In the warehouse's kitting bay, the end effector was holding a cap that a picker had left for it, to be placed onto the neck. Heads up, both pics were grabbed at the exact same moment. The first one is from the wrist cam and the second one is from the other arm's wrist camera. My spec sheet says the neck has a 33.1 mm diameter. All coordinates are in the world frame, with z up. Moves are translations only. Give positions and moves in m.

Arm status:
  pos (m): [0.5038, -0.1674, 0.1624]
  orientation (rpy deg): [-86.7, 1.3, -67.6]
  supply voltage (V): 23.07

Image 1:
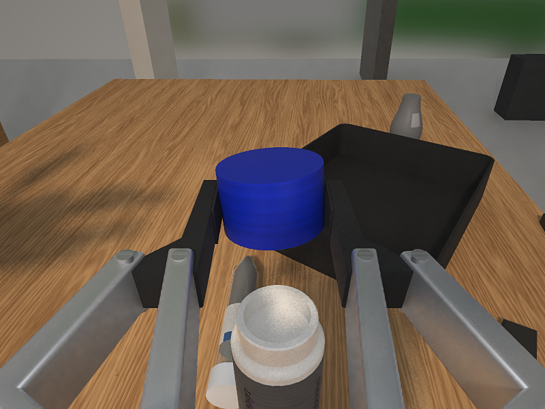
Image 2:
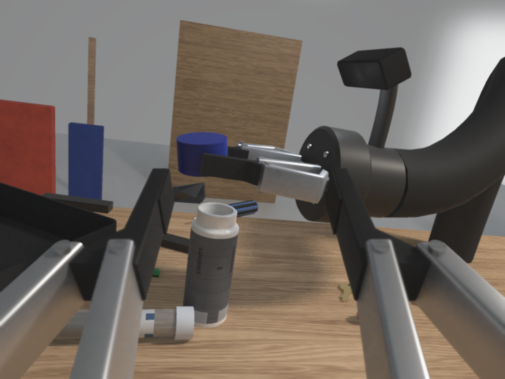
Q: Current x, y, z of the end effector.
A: [0.5038, -0.1674, 0.1624]
